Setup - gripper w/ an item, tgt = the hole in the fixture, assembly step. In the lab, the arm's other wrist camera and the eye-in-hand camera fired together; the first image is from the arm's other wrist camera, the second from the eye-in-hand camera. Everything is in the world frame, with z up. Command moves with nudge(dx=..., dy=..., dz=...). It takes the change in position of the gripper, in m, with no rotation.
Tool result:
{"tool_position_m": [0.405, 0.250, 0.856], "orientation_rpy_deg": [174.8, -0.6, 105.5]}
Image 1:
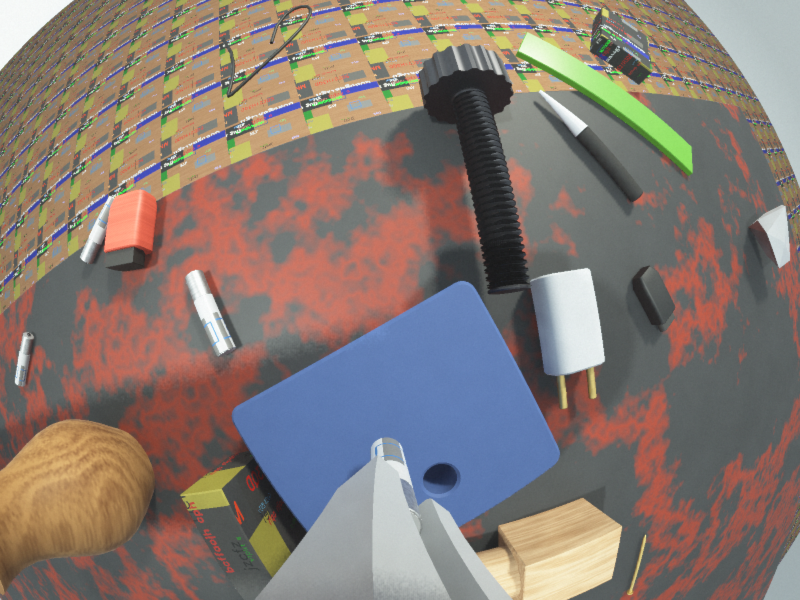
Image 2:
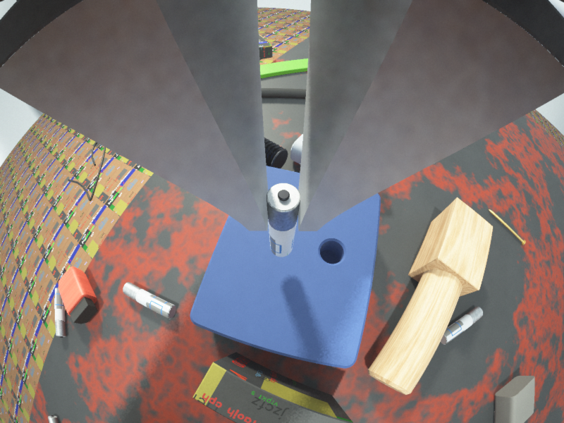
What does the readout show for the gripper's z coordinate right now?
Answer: 0.856
